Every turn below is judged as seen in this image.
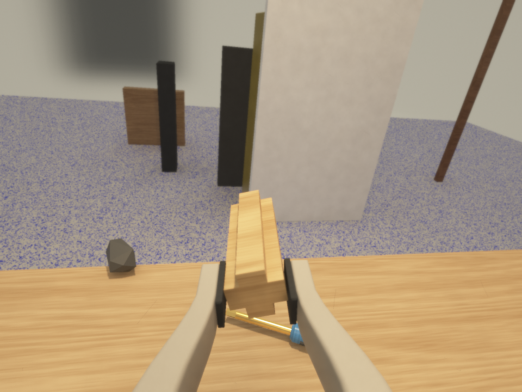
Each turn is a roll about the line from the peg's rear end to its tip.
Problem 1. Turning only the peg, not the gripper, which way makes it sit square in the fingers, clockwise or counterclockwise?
Clockwise
